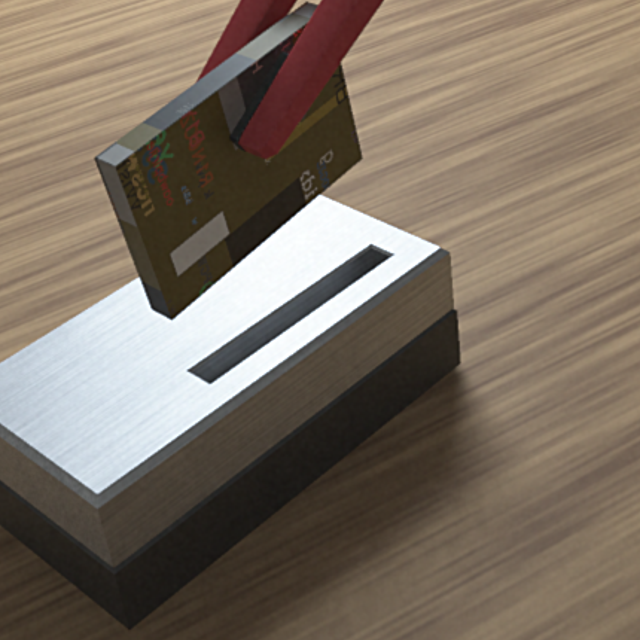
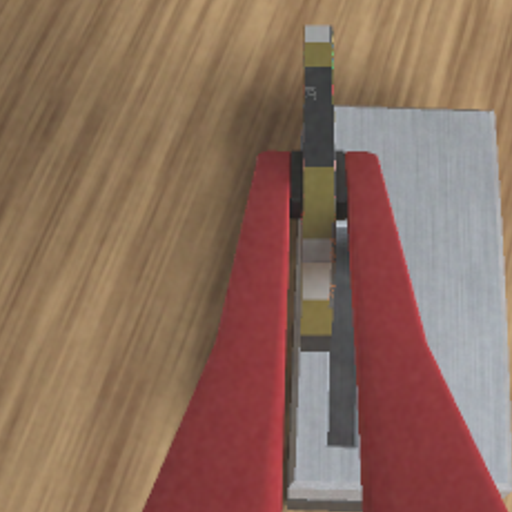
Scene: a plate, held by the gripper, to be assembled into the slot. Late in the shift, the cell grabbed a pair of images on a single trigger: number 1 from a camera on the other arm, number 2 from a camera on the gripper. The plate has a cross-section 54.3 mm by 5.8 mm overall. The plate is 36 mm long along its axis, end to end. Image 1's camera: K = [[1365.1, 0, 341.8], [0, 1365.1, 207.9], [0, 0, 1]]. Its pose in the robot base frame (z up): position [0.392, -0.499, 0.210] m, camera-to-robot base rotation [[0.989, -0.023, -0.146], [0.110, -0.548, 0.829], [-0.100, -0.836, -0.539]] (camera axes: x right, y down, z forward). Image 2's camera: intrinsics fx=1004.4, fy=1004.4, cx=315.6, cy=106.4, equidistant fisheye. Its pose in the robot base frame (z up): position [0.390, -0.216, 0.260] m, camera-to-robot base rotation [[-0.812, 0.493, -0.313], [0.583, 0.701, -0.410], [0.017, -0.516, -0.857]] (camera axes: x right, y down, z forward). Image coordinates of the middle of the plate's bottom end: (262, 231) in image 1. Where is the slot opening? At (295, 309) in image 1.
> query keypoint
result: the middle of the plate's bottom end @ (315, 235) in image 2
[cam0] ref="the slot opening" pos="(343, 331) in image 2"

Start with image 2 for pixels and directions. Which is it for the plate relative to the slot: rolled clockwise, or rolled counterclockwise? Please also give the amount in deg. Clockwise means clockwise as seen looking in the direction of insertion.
Counterclockwise, 1 degree
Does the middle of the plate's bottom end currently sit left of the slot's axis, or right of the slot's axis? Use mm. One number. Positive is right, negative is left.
-8.0
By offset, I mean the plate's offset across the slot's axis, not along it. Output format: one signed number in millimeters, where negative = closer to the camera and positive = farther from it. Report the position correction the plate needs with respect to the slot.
-11.1
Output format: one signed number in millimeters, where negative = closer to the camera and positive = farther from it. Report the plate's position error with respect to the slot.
11.1
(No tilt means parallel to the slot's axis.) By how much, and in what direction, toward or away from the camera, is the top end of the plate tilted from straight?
8° away from the camera
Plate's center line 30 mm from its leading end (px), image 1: (225, 105)
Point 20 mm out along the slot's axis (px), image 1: (284, 232)
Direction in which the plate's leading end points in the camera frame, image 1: [0.19, 0.77, 0.61]
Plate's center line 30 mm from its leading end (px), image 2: (318, 152)
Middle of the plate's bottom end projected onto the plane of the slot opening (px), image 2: (313, 285)
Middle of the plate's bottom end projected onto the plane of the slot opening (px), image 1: (281, 350)
